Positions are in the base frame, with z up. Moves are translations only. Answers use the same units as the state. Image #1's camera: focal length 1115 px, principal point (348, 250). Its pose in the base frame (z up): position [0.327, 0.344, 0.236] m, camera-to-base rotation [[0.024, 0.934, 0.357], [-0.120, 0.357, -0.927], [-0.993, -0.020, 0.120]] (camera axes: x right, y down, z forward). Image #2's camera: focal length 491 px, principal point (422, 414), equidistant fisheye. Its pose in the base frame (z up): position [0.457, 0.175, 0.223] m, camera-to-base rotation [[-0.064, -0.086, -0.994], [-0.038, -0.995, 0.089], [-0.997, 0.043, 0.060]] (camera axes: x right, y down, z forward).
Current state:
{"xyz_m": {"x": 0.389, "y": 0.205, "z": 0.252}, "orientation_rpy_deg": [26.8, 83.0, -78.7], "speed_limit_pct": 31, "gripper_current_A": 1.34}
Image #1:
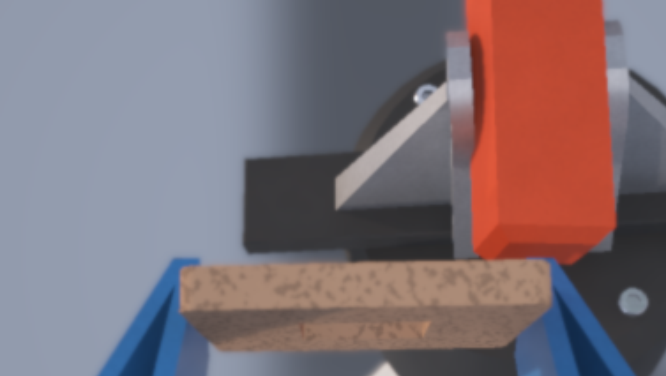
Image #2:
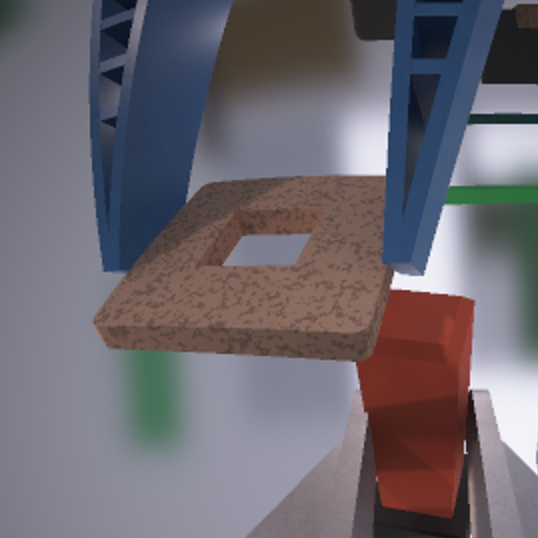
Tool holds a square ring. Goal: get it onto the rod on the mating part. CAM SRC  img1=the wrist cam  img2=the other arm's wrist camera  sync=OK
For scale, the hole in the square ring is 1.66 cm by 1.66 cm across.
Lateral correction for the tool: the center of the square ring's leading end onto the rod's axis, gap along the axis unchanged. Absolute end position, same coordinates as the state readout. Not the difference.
{"x": 0.392, "y": 0.198, "z": 0.228}

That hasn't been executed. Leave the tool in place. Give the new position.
{"x": 0.389, "y": 0.205, "z": 0.252}

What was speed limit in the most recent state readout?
31%
